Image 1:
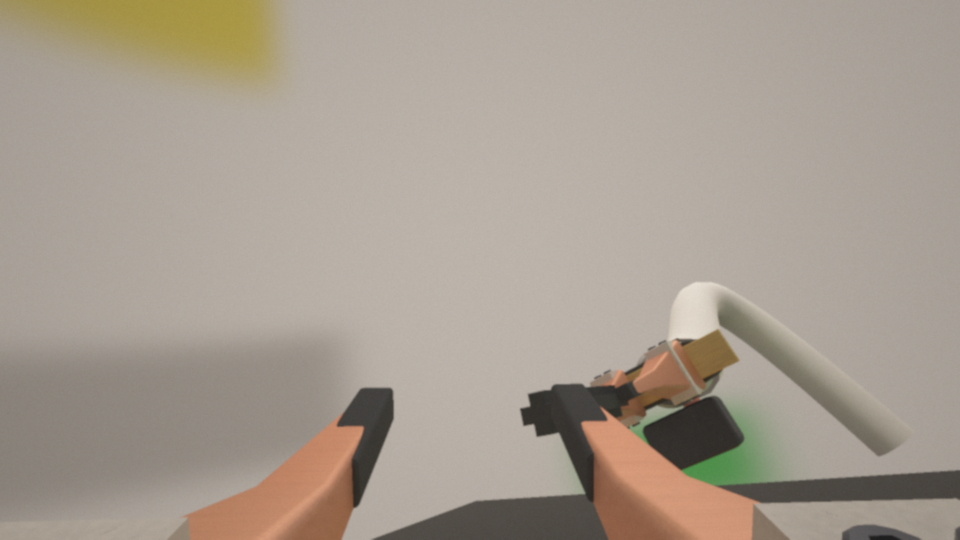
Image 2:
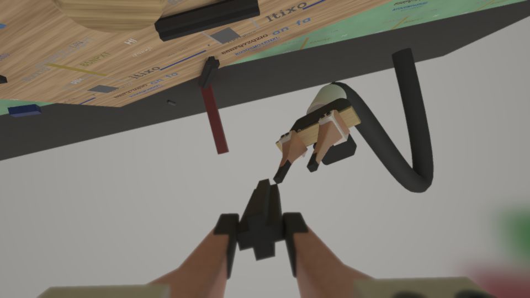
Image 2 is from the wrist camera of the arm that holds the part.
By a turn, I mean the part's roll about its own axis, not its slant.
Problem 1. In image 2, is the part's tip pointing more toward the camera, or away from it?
away

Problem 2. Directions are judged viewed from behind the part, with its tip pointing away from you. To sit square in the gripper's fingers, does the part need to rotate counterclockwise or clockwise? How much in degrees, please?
clockwise, 14 degrees

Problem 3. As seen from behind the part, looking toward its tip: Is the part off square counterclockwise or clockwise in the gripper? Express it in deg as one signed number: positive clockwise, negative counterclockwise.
-14
